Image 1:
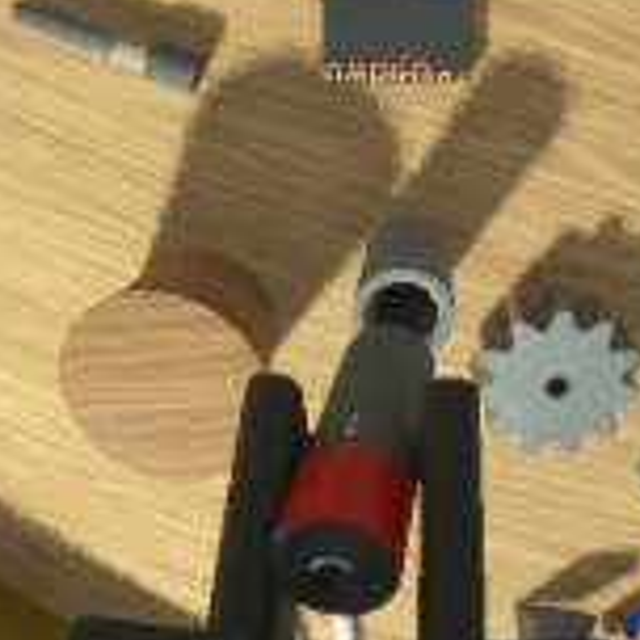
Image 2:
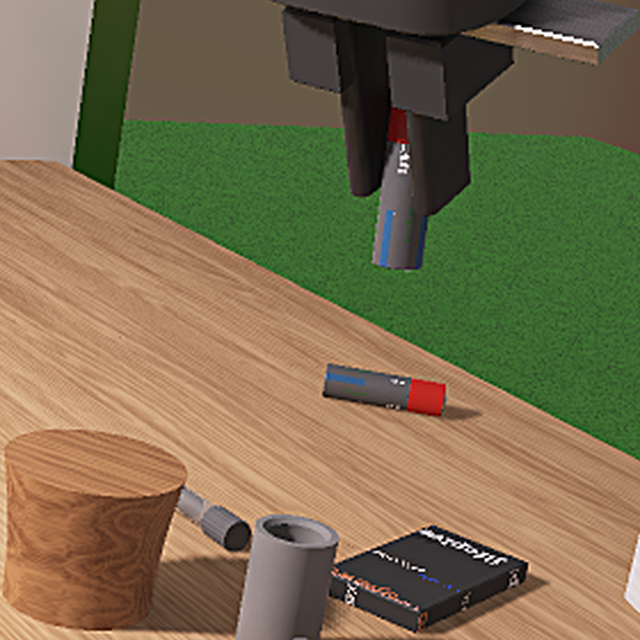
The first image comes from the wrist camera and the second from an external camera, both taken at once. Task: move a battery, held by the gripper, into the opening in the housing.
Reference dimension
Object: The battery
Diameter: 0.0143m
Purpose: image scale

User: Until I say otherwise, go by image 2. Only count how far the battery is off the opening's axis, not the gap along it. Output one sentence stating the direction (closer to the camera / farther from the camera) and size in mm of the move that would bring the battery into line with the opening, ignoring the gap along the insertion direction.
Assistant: Move it 21.4 mm closer to the camera.
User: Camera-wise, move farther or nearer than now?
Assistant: Nearer
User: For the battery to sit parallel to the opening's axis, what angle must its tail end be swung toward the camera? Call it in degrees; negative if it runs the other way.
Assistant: +2
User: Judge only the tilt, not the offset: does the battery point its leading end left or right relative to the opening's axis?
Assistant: Right
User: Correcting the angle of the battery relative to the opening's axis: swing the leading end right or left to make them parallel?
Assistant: Left
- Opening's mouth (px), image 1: (402, 316)
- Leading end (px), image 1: (388, 365)
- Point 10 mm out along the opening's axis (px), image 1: (401, 333)
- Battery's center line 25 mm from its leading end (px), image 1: (366, 451)
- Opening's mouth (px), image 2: (297, 530)
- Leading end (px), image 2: (396, 265)
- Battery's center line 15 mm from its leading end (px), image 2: (403, 213)
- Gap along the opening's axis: 76.9 mm
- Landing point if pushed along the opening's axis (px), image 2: (349, 514)
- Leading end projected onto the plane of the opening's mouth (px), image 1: (405, 214)
